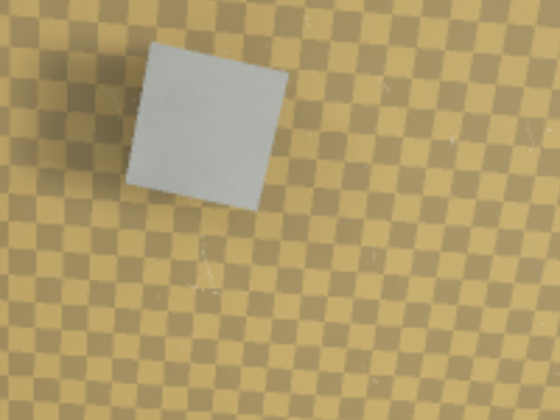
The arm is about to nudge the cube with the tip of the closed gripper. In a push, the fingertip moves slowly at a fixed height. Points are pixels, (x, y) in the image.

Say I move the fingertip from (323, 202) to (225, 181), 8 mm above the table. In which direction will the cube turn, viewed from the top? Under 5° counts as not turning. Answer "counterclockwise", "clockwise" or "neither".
clockwise

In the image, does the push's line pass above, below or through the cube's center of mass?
Below it

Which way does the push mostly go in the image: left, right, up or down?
left
